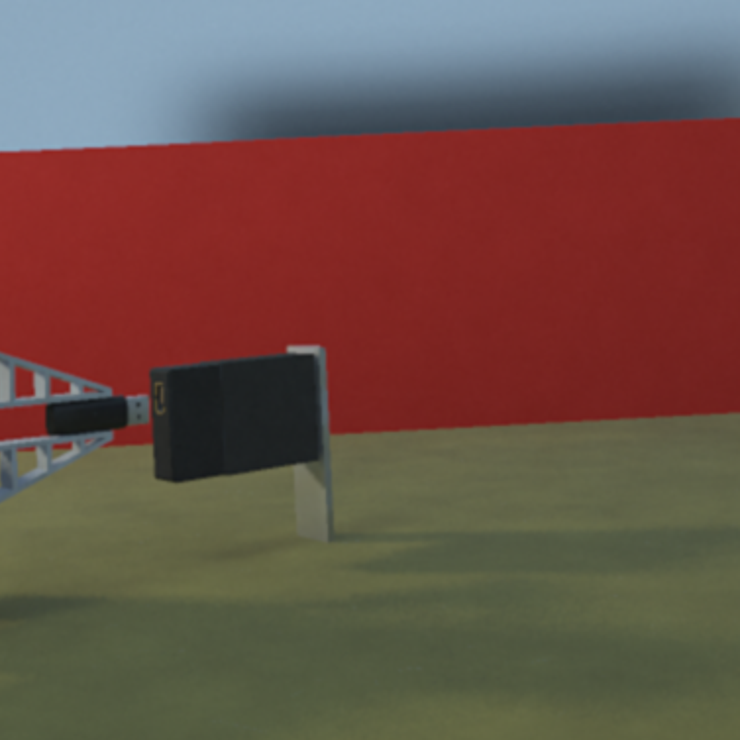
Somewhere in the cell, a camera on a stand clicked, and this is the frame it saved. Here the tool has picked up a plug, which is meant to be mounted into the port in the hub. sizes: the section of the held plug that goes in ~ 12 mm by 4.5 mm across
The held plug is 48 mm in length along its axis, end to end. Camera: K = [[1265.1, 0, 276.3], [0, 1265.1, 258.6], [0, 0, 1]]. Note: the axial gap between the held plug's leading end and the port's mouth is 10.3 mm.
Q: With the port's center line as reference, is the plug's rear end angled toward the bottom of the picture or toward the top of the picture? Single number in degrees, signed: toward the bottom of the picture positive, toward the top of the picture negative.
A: -1

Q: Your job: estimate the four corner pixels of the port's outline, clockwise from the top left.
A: (155, 383), (161, 384), (162, 412), (157, 411)

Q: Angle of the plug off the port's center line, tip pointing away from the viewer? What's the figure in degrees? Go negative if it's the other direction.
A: 3

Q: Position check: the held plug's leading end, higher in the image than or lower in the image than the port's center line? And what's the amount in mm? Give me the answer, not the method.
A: lower, 4.3 mm

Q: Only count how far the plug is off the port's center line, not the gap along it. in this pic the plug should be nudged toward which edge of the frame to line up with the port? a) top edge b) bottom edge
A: a

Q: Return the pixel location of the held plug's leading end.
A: (146, 409)

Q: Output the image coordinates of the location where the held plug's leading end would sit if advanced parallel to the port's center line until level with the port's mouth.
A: (166, 406)

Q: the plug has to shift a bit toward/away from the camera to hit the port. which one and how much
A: away, 5.3 mm

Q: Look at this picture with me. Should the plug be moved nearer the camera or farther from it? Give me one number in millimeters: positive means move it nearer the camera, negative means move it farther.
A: -5.3 mm

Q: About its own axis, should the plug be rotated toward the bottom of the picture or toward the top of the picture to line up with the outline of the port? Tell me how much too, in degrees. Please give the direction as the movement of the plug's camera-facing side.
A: Can't tell exactly from this view: probably between 27° up and 7° down. I'd look again from closer, or from another side.

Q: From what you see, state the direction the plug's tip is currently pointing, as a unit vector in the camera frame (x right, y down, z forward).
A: [0.77, -0.01, 0.64]

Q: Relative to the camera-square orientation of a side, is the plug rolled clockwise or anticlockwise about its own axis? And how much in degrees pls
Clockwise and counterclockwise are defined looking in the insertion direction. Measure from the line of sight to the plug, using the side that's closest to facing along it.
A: Hard to tell from this view: probably between 22° clockwise and 11° anticlockwise. I'd look again from closer, or from another side.

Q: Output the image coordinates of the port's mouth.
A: (159, 397)
